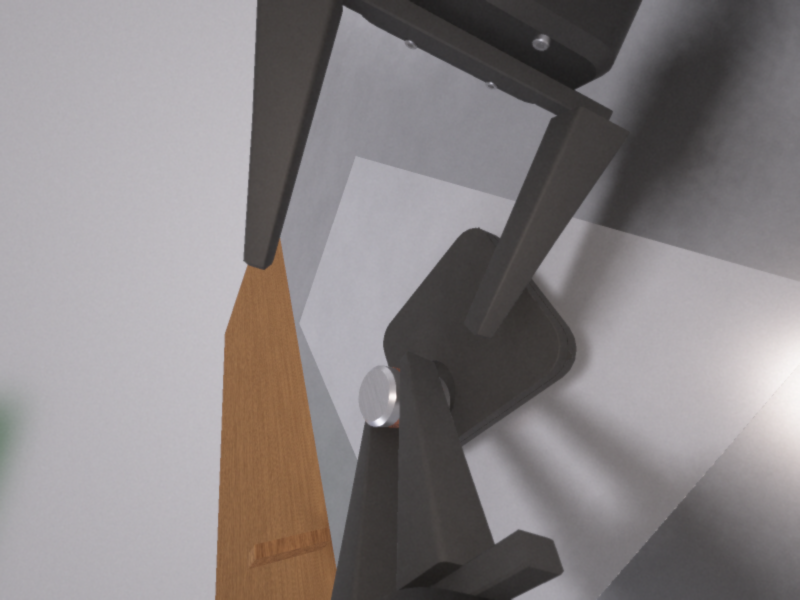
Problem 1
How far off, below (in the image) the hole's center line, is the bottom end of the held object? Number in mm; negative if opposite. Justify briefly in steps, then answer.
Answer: Leading end at (432, 401), hole at (433, 391)
Gap along the axis ≈ 4.5 mm
Pushed straight in, it lands at (439, 401)
Its miss has a component of 10.4 px toward the bottom of the picture
Scale that way ≈ 1.95 px/mm
Offset = 10.4 / 1.95 = 5.3 mm
Answer: +5.3
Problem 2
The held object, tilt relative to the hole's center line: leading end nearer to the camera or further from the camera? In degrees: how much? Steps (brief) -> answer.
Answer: If it were straight, the held object would be seen about 49° from end-on
It's seen about 43° from end-on
Its back end leans 49 - 43 = 6° nearer to the camera, so its leading end points further from the camera
Answer: further, 6°
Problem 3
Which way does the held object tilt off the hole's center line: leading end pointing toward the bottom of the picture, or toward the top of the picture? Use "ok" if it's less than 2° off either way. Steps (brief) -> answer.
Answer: Leading end at (432, 401)
30 mm back along its center line: (388, 396)
If it were straight, that would be at (384, 401)
The difference has a component of 5.5 px toward the top of the picture
At about 2.25 px/mm, that's 5.5 / 2.25 = 2.4 mm
Its back end leans asin(2.4 / 30) = 5° that way, so its leading end points toward the bottom of the picture
Answer: down
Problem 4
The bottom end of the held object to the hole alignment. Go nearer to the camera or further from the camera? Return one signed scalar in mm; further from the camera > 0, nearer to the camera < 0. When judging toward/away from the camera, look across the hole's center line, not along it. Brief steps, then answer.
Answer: Leading end at (432, 401), hole at (433, 391)
Gap along the axis ≈ 4.5 mm
Pushed straight in, it lands at (439, 401)
Its miss has a component of 5.3 px nearer to the camera
Scale that way ≈ 1.26 px/mm
Offset = 5.3 / 1.26 = 4.2 mm
Answer: +4.2
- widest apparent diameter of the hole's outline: 62 px
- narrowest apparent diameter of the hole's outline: 40 px
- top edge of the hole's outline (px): (433, 360)
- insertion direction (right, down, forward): [0.81, 0.17, 0.56]
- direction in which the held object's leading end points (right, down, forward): [0.74, 0.27, 0.61]
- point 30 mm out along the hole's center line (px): (387, 390)
